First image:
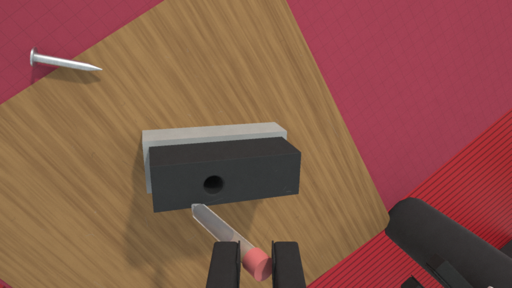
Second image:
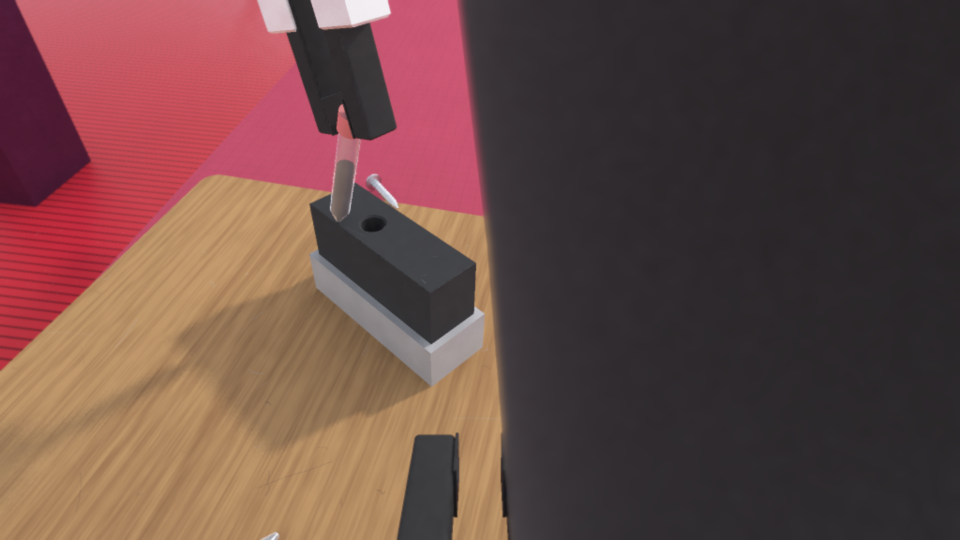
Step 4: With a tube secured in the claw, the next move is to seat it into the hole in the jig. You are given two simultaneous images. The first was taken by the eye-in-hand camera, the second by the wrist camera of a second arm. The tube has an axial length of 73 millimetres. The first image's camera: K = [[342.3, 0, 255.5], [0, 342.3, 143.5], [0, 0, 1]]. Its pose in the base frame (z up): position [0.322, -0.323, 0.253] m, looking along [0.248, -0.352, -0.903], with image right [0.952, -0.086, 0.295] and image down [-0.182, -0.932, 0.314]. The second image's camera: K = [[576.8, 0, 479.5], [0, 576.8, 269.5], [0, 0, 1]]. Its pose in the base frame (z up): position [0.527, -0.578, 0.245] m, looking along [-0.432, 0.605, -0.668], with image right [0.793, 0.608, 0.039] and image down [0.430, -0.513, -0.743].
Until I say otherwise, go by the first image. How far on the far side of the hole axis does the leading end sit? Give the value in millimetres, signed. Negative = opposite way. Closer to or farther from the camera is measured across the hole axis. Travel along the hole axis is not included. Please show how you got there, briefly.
The first image: leading end at (193, 205), hole at (213, 185)
The second image: leading end at (338, 220), hole at (372, 223)
Let g be the gap along the axis, d the offset away from the first image's camera, and s the offset to the right in the first image
s ≈ -15.9 mm
In the first image it looks 6.0 mm out along the axis: 0.46 g + 0.88 d + 0.07 s = 6.0
In the second image it looks 3.0 mm out along the axis: 0.8 g - 0.46 d - 0.39 s = 3.0
Solving: g = 0.5 mm, d = 7.8 mm
Answer: 7.8
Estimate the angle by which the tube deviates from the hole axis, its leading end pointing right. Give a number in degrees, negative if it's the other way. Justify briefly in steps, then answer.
Leading end at (193, 205)
50 mm back along its center line: (237, 245)
If it were straight, that would be at (206, 254)
The difference has a component of 32.3 px right
At about 2.05 px/mm, that's 32.3 / 2.05 = 15.8 mm
Its tail end leans asin(15.8 / 50) = 18° that way, so its leading end points left
Answer: -18
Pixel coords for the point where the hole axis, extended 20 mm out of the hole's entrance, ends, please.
(220, 200)
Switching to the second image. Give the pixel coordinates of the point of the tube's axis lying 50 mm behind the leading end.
(347, 151)
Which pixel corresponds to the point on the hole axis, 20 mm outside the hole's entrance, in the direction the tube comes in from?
(369, 190)
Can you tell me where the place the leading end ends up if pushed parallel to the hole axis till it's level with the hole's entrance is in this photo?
(338, 221)
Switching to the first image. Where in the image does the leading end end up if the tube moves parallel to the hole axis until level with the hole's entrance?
(192, 205)
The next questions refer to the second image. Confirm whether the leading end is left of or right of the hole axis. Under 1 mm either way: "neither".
left
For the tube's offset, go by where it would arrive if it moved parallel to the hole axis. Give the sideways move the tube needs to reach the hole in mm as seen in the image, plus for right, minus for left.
+17.0 mm
